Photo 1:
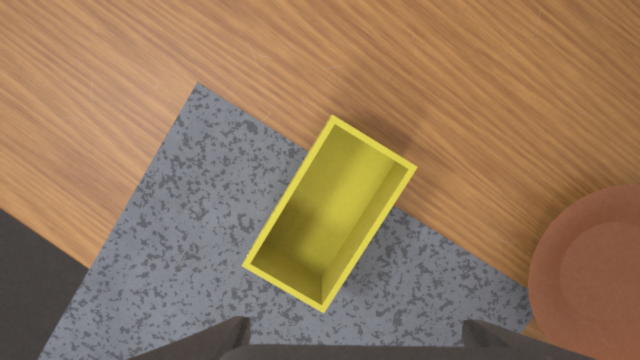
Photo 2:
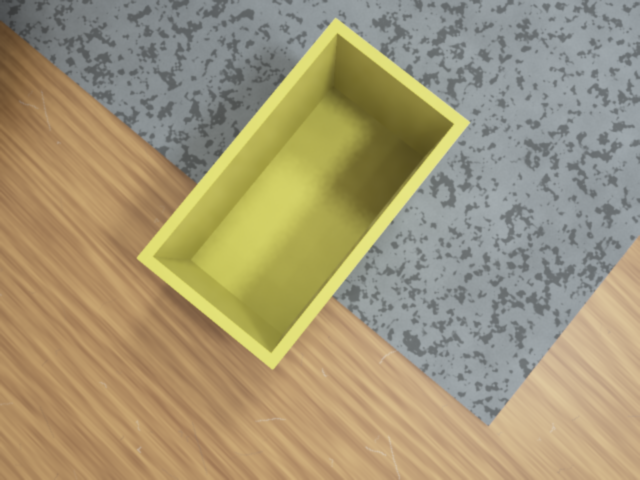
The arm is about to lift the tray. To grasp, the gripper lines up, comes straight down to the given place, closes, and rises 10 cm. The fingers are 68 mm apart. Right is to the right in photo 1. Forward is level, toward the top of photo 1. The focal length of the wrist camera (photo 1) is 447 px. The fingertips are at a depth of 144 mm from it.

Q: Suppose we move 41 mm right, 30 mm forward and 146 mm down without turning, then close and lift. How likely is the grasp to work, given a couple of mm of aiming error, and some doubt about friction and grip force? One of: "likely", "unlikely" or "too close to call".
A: too close to call

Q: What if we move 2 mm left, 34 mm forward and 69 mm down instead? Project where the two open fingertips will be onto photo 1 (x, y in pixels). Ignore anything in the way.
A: (268, 188) and (414, 190)

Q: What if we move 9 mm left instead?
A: (222, 327) and (432, 330)

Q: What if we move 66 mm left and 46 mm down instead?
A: (111, 276) and (271, 278)

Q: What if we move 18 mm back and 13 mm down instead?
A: (257, 357) and (447, 359)

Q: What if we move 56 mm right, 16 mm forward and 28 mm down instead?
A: (409, 252) and (588, 254)

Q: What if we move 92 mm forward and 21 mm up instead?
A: (229, 16) and (504, 19)

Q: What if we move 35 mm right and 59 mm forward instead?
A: (362, 143) and (586, 146)
